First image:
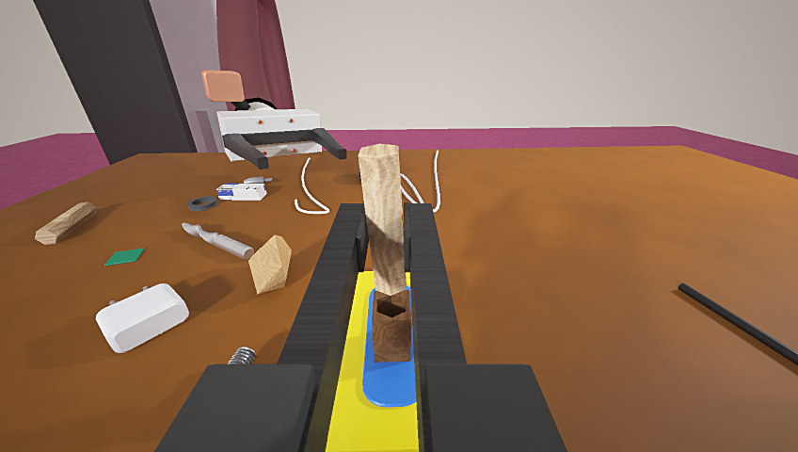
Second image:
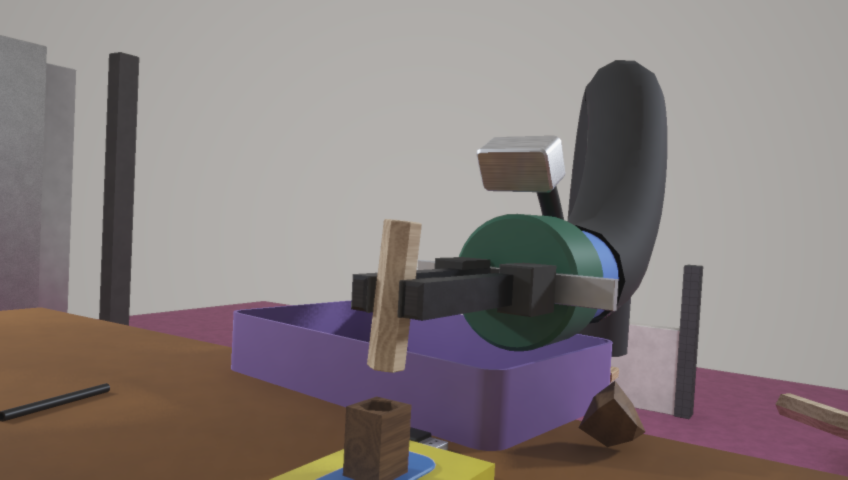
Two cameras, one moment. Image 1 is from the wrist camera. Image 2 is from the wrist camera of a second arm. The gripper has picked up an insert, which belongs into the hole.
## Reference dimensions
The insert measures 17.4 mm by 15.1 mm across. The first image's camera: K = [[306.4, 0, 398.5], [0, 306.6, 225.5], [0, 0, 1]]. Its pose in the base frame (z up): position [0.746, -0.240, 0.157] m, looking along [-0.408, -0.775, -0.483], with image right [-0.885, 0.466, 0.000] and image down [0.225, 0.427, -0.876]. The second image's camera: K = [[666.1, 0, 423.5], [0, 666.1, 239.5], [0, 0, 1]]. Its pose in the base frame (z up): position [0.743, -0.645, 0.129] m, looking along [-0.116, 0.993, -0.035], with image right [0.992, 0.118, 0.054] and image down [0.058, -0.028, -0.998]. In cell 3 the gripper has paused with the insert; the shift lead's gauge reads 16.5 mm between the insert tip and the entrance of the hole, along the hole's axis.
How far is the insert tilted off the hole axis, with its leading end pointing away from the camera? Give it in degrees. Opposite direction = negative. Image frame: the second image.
1

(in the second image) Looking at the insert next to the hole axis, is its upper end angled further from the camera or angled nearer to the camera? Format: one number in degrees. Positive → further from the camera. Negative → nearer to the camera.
-1

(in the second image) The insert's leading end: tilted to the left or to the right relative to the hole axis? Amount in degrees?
4° left

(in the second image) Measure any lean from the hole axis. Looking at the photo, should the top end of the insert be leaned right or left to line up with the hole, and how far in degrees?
Left, 4°

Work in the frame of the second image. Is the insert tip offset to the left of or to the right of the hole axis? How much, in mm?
2 mm right

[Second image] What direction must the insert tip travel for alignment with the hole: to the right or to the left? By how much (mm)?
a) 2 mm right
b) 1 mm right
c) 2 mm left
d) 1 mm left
c

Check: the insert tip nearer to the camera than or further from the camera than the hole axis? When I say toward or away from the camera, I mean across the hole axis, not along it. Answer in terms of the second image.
further

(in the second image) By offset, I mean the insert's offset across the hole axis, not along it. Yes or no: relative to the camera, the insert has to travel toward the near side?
Yes

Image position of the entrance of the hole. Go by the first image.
[391, 304]

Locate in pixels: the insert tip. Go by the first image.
[391, 284]

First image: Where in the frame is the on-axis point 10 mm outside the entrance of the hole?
[391, 289]

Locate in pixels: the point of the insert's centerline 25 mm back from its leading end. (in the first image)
[387, 242]

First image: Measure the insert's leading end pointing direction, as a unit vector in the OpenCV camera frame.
[0.06, 0.86, 0.51]

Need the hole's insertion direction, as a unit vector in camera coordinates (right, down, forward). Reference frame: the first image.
[0.00, 0.88, 0.48]

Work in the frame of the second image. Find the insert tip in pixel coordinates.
[385, 368]

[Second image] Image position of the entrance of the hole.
[379, 405]

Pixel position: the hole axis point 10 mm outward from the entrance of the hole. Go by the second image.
[380, 383]

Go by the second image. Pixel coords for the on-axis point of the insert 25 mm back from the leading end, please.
[392, 313]

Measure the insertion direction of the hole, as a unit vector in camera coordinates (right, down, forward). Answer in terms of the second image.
[-0.05, 1.00, 0.03]

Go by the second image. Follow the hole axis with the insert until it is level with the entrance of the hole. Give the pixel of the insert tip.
[383, 403]

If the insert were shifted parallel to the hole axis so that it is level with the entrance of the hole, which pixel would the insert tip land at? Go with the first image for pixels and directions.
[391, 309]
